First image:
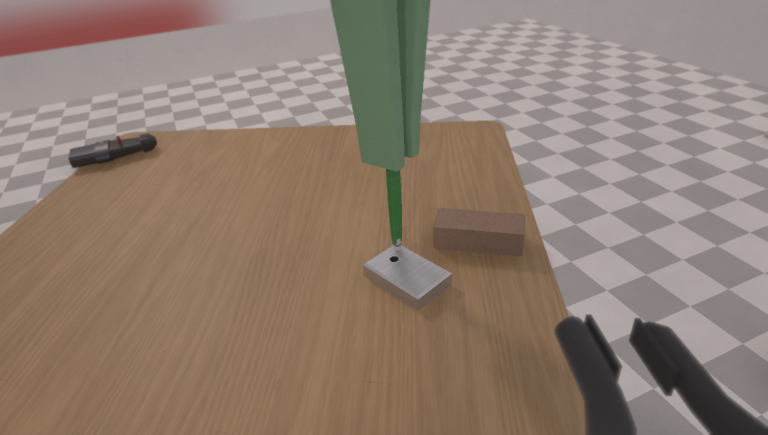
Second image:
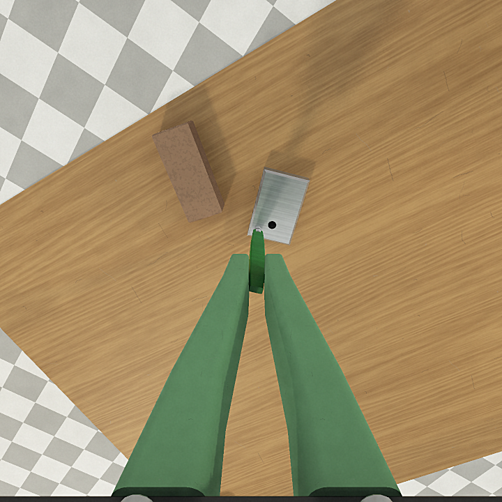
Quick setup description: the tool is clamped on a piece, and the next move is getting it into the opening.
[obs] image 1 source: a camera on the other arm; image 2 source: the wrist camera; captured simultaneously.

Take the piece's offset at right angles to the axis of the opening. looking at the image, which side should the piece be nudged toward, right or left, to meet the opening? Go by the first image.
left
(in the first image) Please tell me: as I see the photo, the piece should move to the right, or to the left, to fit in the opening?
To the left
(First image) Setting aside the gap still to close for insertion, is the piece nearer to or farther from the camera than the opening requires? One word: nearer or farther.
farther
